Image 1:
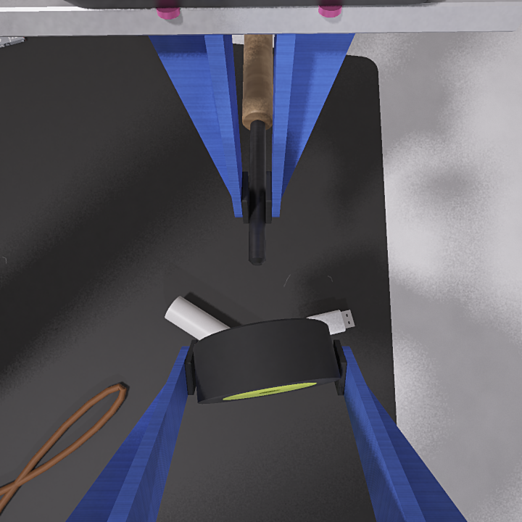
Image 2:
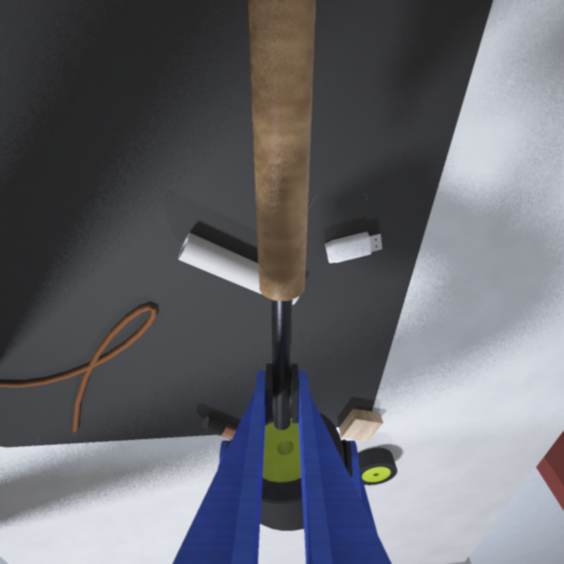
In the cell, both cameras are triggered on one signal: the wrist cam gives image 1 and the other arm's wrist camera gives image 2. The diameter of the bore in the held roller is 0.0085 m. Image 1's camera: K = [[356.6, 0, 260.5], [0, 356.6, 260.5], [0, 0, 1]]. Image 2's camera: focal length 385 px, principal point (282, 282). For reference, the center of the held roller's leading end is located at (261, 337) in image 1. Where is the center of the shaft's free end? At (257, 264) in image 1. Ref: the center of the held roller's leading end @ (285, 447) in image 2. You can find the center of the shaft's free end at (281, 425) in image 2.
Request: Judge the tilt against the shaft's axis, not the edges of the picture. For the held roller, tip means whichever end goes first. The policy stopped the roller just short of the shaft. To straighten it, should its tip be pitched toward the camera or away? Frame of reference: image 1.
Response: Its tip should be pitched toward the camera.
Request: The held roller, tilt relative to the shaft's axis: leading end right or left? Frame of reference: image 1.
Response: Left
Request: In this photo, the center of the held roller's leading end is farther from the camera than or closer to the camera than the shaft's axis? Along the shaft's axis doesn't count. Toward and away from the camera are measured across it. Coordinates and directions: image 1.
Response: Farther
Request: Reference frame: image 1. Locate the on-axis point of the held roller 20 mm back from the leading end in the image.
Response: (269, 389)
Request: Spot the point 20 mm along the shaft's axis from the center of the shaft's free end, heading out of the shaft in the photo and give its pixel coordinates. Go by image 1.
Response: (256, 313)
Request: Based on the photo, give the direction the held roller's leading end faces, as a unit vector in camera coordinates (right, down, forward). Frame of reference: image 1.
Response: [-0.16, -0.90, 0.40]
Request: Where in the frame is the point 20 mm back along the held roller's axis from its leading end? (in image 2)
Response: (291, 474)
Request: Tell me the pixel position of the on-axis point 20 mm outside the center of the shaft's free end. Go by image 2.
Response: (281, 453)
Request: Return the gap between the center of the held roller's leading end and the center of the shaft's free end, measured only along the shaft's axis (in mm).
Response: 28.3 mm
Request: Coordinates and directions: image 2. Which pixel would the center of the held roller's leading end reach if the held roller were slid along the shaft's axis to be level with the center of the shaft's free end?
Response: (285, 408)
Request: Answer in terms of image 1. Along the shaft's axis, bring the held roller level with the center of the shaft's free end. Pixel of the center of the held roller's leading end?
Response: (261, 270)
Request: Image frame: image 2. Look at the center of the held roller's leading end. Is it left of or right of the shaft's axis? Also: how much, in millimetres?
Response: Right, 1.5 mm
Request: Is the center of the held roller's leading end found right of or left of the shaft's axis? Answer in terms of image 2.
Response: Right
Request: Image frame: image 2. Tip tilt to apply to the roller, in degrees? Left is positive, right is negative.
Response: -9°
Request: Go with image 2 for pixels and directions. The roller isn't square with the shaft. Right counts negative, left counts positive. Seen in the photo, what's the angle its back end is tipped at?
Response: -9°
